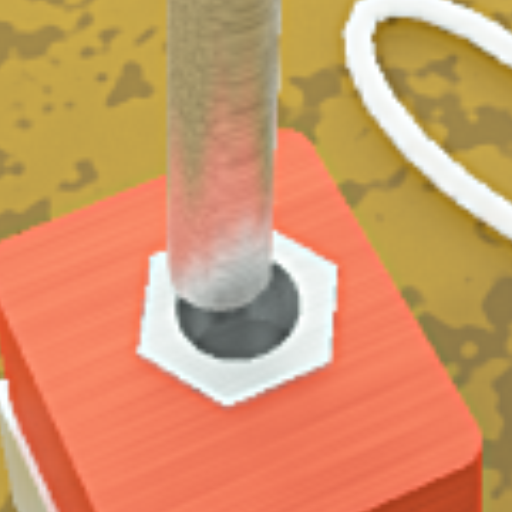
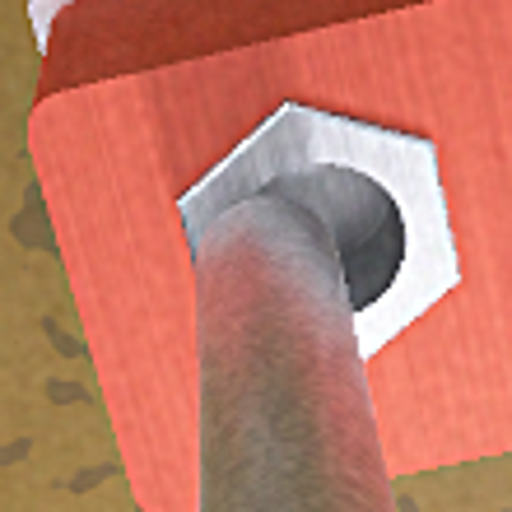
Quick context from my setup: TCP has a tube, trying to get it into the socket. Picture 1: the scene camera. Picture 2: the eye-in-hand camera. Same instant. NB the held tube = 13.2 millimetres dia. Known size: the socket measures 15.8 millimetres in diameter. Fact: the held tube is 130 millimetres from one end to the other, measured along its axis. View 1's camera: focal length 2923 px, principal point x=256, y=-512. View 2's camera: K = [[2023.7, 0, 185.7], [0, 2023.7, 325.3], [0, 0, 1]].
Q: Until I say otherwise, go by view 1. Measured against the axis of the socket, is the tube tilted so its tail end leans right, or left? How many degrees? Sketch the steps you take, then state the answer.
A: Tip at x=219, y=265
30 mm back along its center line: x=222, y=114
If it were straight, that would be at x=204, y=117
The difference has a component of 17.5 px right
At about 8.38 px/mm, that's 17.5 / 8.38 = 2.1 mm
Its tail end leans asin(2.1 / 30) = 4° that way, so its tip points left
So: Right, 4 degrees
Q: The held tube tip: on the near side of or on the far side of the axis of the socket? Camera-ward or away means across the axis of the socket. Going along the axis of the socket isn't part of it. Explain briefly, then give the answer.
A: View 1: tip at x=219, y=265, socket at x=238, y=306
View 2: tip at x=267, y=265, socket at x=320, y=243
Let g be the gap along the axis, d the offset away from view 1's camera, and s the offset to the right in view 1
s ≈ -1.8 mm
In view 1 it looks 5.1 mm out along the axis: 0.56 g + 0.83 d = 5.1
In view 2 it looks -5.1 mm across the axis (right is positive): -0.96 d + 0.27 s = -5.1
Solving: g = 2.0 mm, d = 4.8 mm
So: Far side
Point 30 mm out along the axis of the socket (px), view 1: x=224, y=158
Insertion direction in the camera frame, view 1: [0.05, 0.76, 0.64]
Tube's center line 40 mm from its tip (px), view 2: x=288, y=442
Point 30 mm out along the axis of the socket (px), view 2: x=343, y=388
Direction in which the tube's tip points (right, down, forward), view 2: [0.00, -0.35, 0.94]
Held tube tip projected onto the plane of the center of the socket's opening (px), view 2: x=266, y=257
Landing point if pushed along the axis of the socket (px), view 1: x=220, y=275
